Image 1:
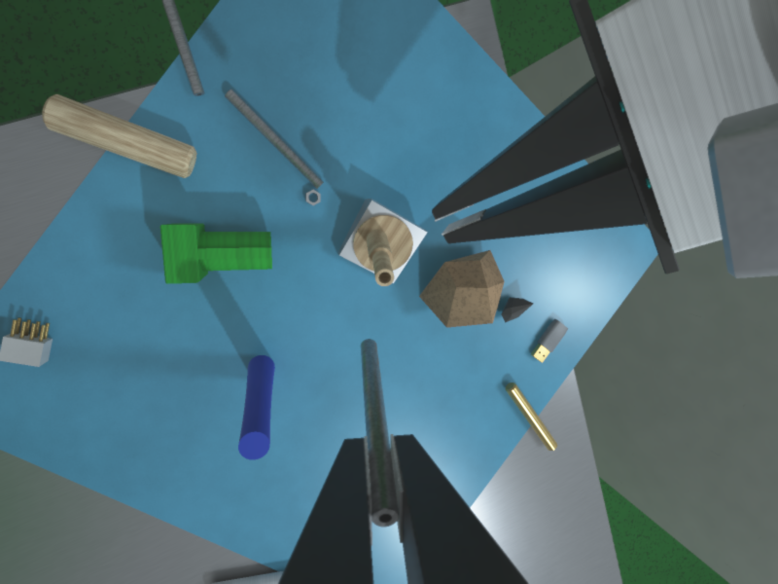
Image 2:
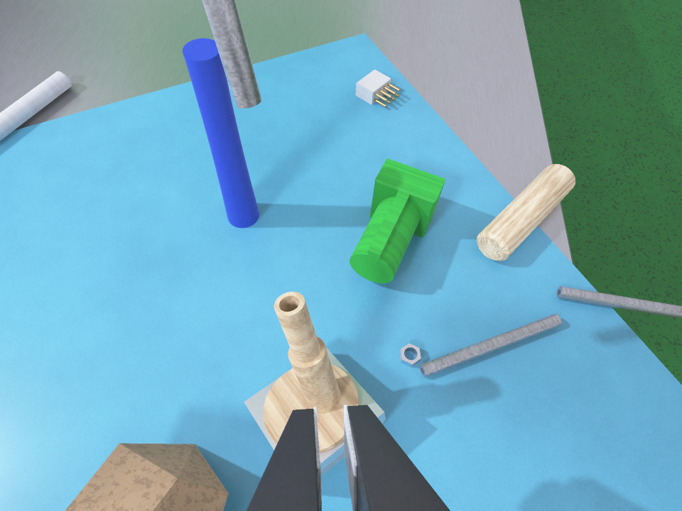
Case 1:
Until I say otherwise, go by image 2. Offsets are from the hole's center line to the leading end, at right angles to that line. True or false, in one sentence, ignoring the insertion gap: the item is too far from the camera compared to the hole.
True, it is too far from the camera.
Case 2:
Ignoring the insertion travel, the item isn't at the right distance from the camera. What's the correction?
Bring it closer to the camera.
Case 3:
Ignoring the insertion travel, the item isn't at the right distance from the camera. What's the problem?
It's too far from the camera.
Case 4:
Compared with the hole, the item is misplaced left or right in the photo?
Right
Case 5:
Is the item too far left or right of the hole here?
right
